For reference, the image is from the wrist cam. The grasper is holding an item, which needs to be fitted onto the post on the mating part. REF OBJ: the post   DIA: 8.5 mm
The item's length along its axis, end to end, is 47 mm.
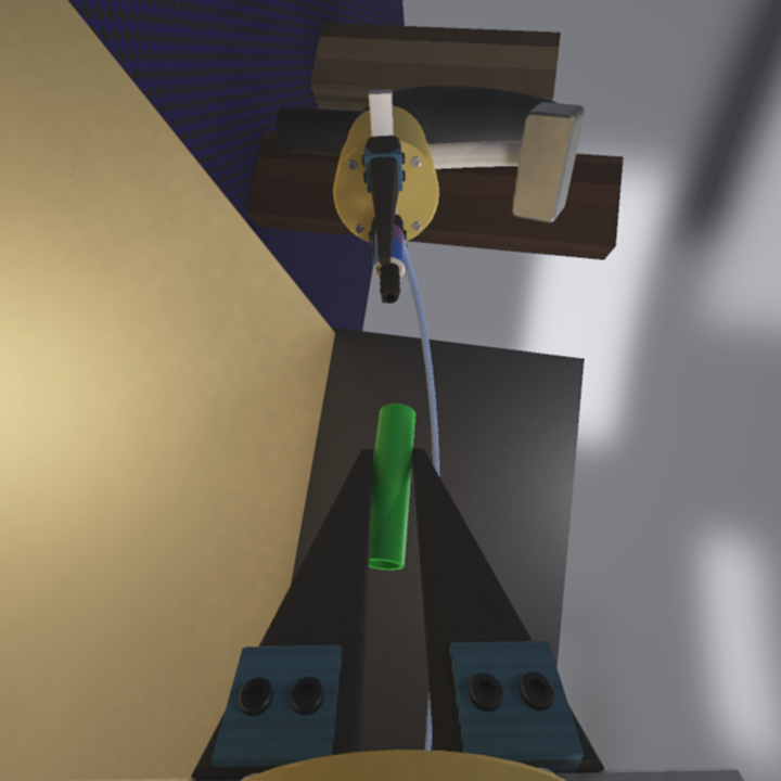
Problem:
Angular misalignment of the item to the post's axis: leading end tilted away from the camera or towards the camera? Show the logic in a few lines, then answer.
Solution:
Leading end at [397, 412]
30 mm back along its center line: [388, 503]
If it were straight, that would be at [399, 501]
The difference has a component of 2.4 px away from the camera
At about 1.44 px/mm, that's 2.4 / 1.44 = 1.7 mm
Its back end leans asin(1.7 / 30) = 3° that way, so its leading end points towards the camera
=> Towards

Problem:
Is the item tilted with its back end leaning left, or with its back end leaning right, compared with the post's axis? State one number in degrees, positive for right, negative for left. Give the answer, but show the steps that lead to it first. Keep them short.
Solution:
Leading end at [397, 412]
30 mm back along its center line: [388, 503]
If it were straight, that would be at [399, 501]
The difference has a component of 11.4 px left
At about 3.55 px/mm, that's 11.4 / 3.55 = 3.2 mm
Its back end leans asin(3.2 / 30) = 6° that way, so its leading end points right
=> -6

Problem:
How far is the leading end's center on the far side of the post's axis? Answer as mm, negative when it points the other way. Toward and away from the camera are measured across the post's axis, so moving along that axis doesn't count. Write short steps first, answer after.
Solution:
Leading end at [397, 412], post at [390, 297]
Gap along the axis ≈ 55.7 mm
Pushed straight on, it lands at [394, 295]
Its miss has a component of 1.6 px towards the camera
Scale that way ≈ 1.92 px/mm
Offset = 1.6 / 1.92 = 0.8 mm
=> -0.8

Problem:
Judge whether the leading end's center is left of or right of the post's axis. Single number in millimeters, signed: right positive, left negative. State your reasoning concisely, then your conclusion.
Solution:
Leading end at [397, 412], post at [390, 297]
Gap along the axis ≈ 55.7 mm
Pushed straight on, it lands at [394, 295]
Its miss has a component of 4.3 px right
Scale that way ≈ 2.52 px/mm
Offset = 4.3 / 2.52 = 1.7 mm
=> 1.7
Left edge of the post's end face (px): [381, 297]
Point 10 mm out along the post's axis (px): [390, 314]
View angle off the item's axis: 59°
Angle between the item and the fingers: 27°
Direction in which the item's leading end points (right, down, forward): [0.09, -0.82, 0.56]
